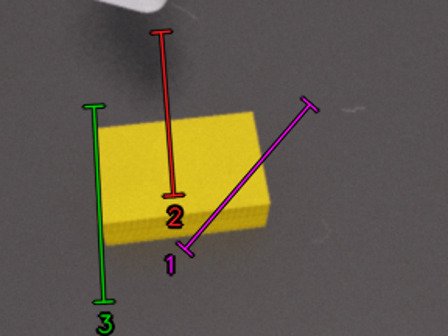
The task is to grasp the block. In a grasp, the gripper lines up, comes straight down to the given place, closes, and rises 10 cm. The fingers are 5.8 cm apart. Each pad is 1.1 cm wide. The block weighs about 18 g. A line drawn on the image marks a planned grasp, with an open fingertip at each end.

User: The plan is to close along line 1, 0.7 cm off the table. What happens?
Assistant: It slips out as the fingers close.
